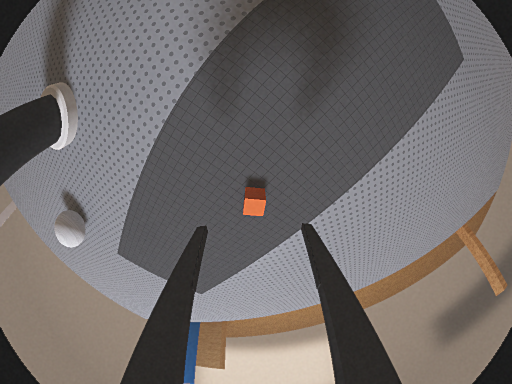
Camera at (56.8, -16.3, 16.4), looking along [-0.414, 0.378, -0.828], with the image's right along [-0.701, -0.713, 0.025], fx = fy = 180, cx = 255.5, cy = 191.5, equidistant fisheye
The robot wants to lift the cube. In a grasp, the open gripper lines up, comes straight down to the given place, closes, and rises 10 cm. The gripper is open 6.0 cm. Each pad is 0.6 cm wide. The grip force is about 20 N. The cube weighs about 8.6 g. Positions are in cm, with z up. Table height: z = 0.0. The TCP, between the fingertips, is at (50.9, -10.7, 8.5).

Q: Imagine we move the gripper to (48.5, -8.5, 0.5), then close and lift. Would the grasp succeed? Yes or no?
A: Yes

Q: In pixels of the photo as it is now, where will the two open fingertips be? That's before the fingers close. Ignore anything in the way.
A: (227, 197) and (282, 195)

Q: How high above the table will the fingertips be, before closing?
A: 0.5 cm
